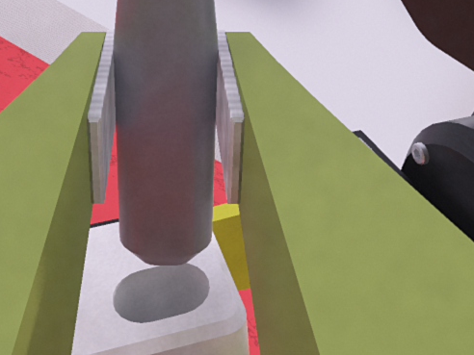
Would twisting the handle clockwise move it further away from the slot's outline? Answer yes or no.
Yes
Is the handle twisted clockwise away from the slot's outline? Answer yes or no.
Yes
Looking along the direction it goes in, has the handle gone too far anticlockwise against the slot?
No
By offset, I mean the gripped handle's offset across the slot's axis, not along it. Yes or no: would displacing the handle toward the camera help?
No
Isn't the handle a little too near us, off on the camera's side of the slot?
Yes
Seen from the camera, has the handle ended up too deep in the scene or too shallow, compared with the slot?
Too shallow
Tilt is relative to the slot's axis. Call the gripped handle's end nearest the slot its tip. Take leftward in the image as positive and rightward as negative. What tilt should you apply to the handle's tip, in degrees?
-5.9°
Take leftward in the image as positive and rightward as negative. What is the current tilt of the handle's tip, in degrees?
5.9°
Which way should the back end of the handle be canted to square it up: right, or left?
It should be canted left.
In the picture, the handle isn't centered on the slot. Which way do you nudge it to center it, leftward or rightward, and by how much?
Leftward, 2 mm
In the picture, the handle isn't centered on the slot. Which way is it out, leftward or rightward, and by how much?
Rightward, 2 mm
